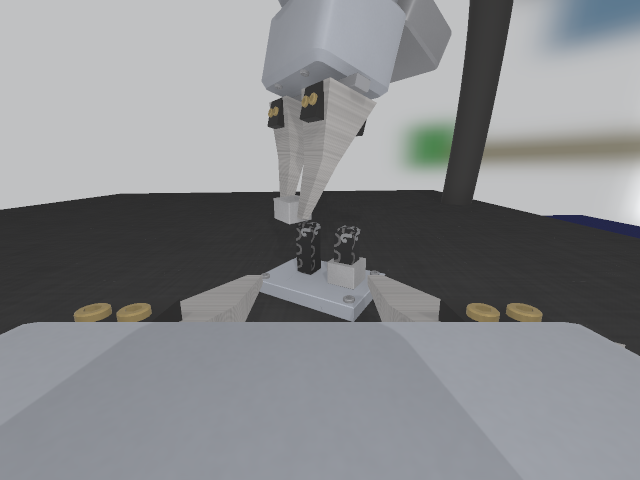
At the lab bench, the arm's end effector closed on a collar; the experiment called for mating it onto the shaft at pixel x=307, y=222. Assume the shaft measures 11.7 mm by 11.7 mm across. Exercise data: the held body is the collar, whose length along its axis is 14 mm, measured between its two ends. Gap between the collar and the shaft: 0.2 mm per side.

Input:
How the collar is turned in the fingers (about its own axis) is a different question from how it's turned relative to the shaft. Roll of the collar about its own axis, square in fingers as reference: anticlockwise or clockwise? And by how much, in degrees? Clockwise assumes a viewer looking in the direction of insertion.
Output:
Anticlockwise, 8°
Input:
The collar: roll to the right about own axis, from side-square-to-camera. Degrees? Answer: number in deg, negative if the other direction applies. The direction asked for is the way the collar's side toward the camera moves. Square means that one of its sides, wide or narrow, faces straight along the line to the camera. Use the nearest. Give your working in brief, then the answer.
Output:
Across its leading end, its midline runs from (281, 221) to (303, 216)
Square to the camera, that would run from (279, 219) to (306, 218)
So it's rolled about 35° to the right
Answer: 35
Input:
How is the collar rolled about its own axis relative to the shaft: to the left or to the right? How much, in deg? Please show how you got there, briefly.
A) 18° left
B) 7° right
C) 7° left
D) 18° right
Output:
Across its leading end, its midline runs from (281, 221) to (303, 216)
Matched to the shaft, that would run from (284, 222) to (300, 215)
So it's rolled about 18° to the left
Answer: A
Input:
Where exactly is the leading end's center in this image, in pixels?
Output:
(292, 218)
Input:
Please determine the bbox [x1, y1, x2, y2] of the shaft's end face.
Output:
[299, 221, 316, 224]
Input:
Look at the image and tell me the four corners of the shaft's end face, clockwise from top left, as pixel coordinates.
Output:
(299, 223), (306, 221), (316, 222), (309, 224)
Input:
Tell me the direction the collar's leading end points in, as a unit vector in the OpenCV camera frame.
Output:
[-0.02, 0.93, 0.36]
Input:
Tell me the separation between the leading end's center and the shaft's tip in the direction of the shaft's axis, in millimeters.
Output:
1.3 mm
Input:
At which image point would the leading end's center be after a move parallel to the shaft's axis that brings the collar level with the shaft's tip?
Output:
(293, 220)
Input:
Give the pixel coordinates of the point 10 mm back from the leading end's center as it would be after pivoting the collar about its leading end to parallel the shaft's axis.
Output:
(292, 204)
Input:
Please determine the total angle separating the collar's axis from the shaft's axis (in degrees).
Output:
5°
